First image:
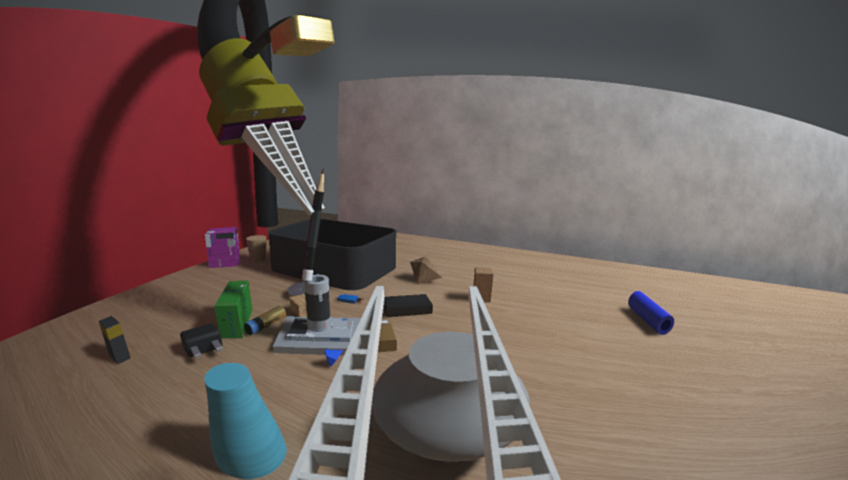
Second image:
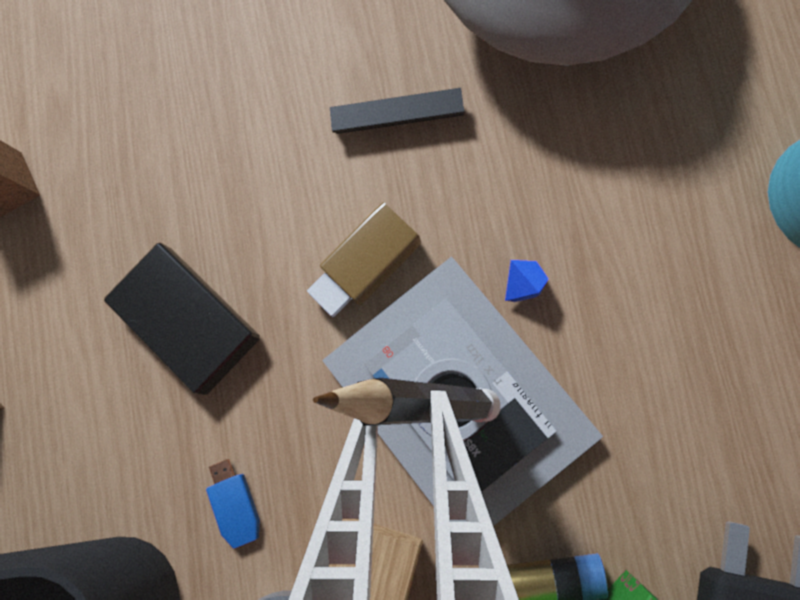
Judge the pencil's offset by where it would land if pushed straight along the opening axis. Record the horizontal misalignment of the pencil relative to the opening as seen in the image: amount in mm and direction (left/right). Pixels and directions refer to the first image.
8.4 mm left

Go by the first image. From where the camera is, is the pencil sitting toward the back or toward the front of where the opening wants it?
front

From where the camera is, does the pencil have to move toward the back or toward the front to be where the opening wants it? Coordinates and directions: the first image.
back

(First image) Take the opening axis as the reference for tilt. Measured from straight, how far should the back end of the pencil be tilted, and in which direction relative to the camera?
10°, toward the camera

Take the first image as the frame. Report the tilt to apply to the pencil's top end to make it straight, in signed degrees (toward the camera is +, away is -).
+10°

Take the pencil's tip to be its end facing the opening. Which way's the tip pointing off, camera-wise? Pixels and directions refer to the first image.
Toward the camera.

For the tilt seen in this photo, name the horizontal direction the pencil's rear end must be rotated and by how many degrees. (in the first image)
Left, 11°
